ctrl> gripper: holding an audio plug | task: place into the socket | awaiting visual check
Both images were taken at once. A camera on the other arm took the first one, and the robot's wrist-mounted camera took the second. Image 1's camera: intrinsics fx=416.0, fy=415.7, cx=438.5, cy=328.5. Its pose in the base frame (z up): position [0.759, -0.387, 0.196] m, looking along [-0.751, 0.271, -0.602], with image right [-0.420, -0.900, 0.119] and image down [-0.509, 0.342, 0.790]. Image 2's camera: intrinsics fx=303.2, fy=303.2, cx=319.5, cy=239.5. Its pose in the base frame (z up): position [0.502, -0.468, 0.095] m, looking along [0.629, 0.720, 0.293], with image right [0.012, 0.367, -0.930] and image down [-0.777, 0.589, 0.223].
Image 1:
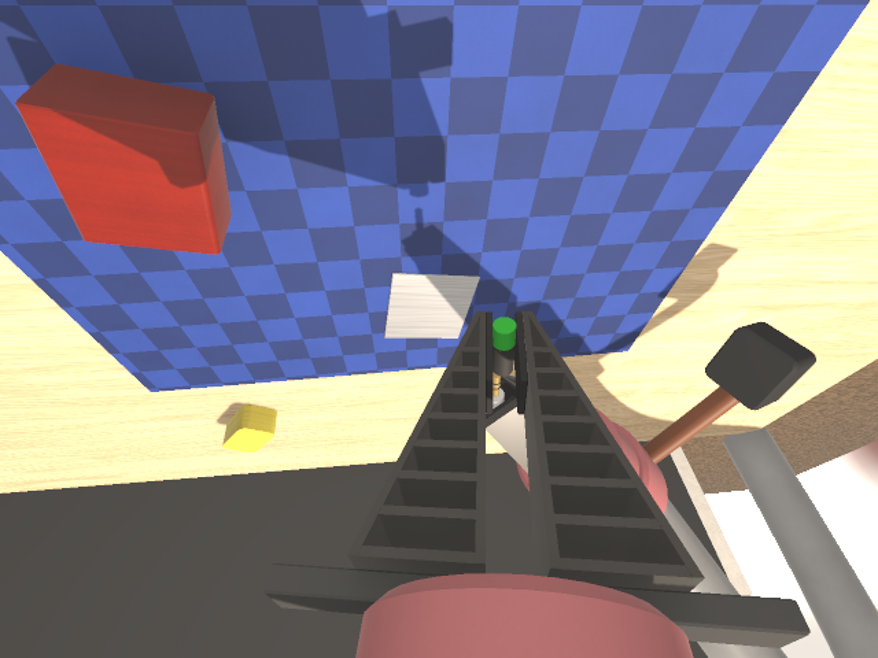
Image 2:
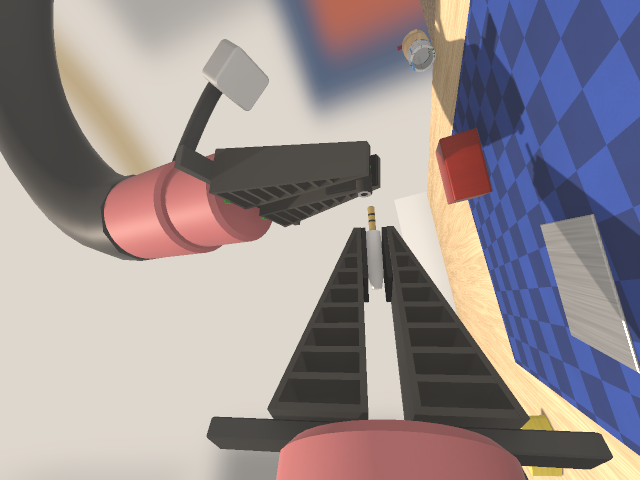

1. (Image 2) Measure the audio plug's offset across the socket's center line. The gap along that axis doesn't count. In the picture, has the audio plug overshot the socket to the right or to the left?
It has overshot to the right.
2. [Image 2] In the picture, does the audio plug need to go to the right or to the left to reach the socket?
It needs to go to the left.
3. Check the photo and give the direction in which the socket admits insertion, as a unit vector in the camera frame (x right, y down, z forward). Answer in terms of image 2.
[0.00, -0.96, 0.29]
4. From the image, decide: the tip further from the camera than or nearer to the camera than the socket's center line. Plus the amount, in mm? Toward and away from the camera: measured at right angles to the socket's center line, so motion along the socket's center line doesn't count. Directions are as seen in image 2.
Further, 1 mm
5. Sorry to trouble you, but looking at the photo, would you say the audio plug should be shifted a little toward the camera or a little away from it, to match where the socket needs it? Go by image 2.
toward
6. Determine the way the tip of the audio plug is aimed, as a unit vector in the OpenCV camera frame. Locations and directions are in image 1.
[-0.07, -0.68, -0.73]
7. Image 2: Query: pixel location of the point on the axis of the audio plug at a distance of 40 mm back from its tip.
(376, 283)
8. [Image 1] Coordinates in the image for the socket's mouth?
(502, 368)
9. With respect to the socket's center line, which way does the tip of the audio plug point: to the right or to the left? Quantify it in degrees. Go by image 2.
Left, 1°
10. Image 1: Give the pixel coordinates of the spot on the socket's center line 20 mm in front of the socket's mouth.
(500, 398)
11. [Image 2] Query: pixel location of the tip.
(370, 206)
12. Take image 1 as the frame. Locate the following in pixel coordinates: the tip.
(496, 374)
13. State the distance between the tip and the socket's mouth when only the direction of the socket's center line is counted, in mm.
7 mm
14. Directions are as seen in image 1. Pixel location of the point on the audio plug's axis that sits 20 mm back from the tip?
(494, 401)
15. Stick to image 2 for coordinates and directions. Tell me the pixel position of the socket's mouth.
(364, 194)
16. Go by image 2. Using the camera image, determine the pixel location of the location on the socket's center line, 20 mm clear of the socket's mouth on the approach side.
(366, 230)
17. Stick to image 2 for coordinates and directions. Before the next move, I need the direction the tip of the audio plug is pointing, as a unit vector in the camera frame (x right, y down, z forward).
[-0.02, -0.96, 0.29]
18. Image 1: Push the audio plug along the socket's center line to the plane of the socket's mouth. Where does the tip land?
(496, 363)
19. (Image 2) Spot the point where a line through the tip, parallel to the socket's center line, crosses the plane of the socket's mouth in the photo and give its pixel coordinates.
(370, 194)
